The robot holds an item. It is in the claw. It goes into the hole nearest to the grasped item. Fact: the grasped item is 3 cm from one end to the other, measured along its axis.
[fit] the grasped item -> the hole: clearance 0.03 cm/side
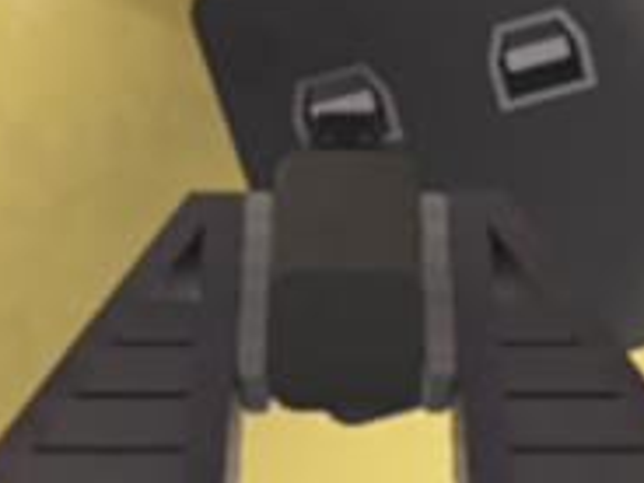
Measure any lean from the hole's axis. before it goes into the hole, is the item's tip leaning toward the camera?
no
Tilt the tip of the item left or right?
Left
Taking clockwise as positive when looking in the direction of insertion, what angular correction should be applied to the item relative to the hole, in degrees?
-16°
